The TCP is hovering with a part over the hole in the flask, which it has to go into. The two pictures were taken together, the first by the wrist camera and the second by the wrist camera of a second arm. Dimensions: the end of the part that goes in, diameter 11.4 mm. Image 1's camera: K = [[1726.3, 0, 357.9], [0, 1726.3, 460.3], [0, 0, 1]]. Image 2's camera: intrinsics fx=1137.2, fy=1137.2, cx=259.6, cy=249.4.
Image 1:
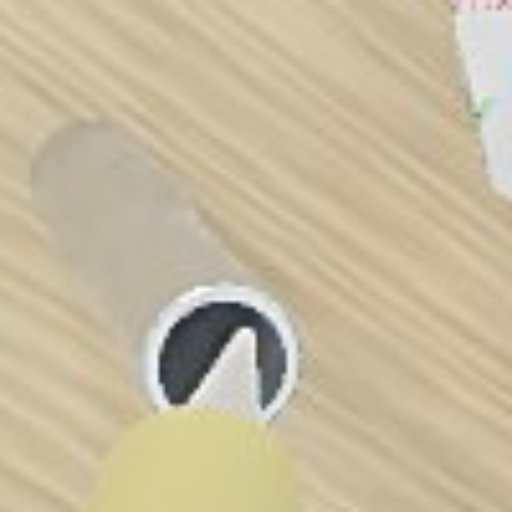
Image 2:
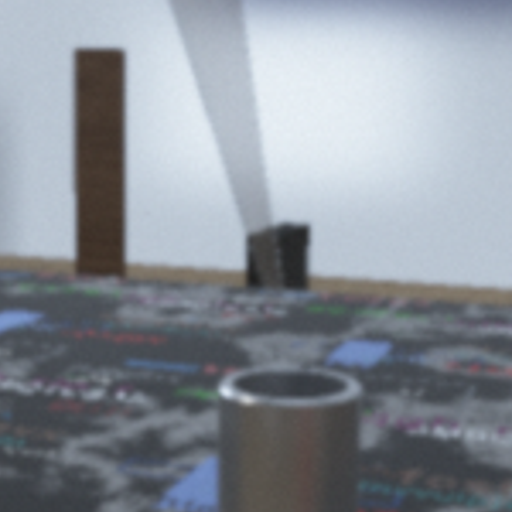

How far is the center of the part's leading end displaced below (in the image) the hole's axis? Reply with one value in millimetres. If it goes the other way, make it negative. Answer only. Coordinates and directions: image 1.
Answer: -6
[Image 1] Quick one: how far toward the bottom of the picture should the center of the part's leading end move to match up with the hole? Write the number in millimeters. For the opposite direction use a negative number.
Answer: +6
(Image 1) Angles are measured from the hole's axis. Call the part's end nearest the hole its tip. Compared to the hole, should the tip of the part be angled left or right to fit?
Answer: Left.
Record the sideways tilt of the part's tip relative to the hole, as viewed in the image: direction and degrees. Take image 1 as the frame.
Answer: Right, 15°
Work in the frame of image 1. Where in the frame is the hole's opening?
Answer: x=222, y=365
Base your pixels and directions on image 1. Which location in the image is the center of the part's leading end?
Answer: x=245, y=336
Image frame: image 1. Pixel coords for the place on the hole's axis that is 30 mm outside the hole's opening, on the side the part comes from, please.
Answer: x=274, y=438
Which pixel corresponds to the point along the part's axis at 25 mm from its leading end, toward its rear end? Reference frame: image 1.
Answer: x=228, y=399
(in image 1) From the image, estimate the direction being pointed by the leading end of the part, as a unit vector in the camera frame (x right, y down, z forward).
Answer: [0.01, -0.33, 0.95]
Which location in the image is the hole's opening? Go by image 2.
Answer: x=290, y=384
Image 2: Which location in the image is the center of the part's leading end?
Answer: x=276, y=302
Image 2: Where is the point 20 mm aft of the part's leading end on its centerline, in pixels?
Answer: x=245, y=167
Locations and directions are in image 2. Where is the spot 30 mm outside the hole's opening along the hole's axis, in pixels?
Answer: x=294, y=167
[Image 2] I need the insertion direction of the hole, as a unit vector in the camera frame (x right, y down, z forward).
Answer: [-0.01, 0.99, 0.14]
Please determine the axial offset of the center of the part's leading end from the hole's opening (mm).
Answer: 10
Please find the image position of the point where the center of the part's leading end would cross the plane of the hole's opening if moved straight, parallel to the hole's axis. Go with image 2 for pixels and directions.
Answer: x=275, y=373
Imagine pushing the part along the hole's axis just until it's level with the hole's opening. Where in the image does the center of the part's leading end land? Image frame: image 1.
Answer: x=228, y=316
